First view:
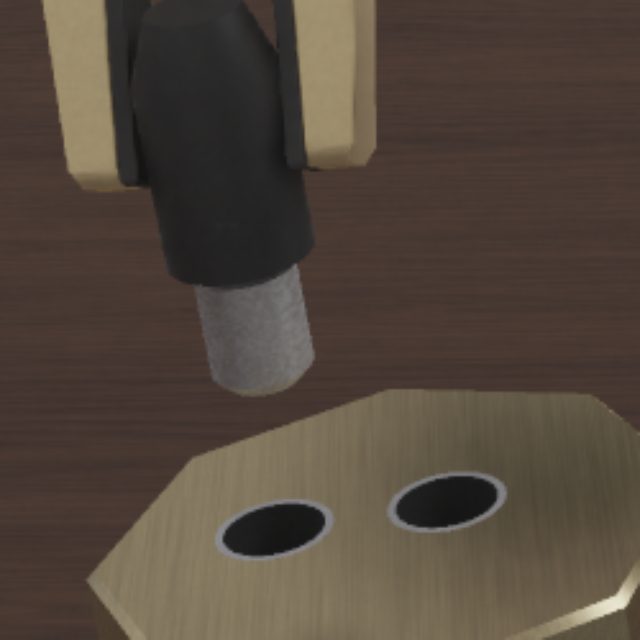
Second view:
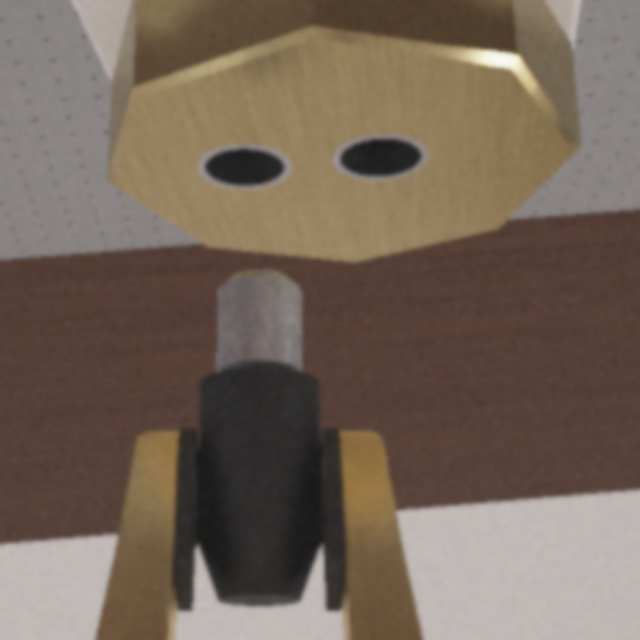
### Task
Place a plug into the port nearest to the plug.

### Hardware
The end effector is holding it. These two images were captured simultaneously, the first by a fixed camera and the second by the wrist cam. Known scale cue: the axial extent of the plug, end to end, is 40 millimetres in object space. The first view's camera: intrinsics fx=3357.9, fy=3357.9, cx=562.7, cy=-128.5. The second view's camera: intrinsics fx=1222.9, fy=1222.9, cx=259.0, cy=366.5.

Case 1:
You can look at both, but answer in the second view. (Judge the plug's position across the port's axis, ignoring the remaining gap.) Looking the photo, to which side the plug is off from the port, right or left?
Right

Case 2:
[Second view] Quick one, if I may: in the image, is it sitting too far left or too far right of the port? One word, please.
right

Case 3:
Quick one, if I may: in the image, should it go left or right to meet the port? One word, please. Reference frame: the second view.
left

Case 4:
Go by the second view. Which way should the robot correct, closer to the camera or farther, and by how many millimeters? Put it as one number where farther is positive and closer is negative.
+1 mm

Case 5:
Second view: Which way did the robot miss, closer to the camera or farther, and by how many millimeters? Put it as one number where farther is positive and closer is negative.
-1 mm

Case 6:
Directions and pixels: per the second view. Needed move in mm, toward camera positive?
-1 mm
